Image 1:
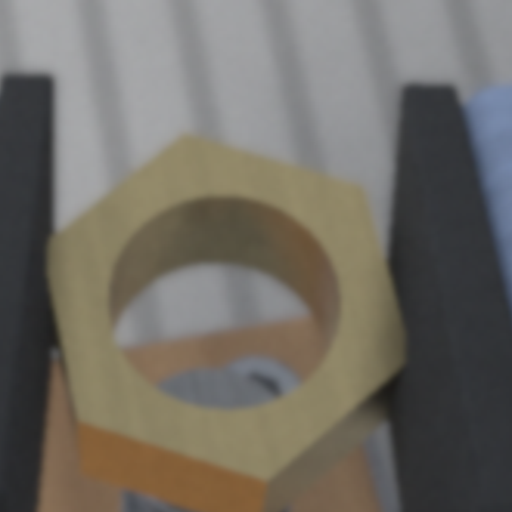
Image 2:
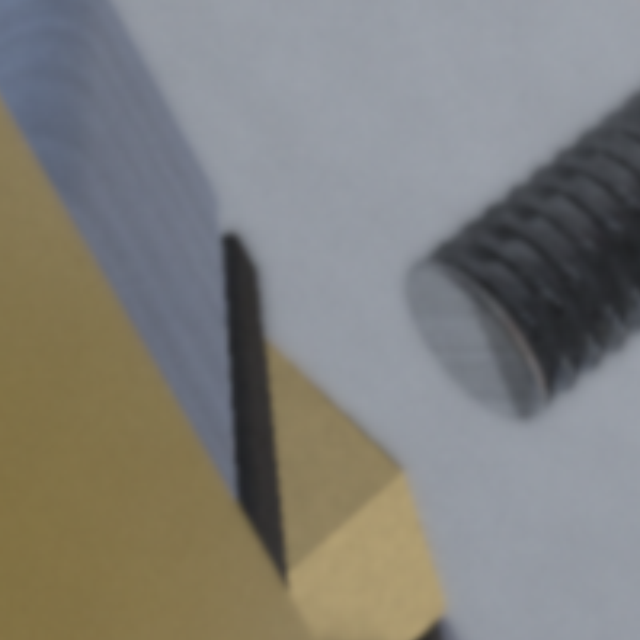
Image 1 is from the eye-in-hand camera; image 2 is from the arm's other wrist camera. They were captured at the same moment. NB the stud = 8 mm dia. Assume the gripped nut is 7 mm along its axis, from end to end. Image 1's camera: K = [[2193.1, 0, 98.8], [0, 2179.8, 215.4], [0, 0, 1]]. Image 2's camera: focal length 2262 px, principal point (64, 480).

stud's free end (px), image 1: (211, 443)
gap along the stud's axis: 8.0 mm
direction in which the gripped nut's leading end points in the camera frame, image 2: [0.74, -0.61, 0.29]
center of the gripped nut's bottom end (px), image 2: (311, 469)
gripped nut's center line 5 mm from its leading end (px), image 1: (222, 317)
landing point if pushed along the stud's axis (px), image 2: (467, 346)
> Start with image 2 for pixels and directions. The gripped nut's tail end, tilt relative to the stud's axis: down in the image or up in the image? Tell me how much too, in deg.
3 degrees down
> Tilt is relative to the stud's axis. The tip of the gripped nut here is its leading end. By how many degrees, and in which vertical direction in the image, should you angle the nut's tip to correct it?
3° down
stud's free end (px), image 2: (467, 346)
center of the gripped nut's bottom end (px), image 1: (217, 363)
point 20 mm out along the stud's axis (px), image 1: (230, 216)
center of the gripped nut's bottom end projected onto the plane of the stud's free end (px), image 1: (211, 443)
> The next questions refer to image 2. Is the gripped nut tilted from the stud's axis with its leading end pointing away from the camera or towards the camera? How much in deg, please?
5 degrees away
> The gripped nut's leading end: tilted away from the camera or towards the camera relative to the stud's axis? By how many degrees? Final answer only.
5 degrees away
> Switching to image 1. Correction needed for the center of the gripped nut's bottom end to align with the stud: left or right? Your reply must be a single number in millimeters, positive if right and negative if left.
0.0
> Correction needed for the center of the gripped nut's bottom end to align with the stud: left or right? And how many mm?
0.0 mm
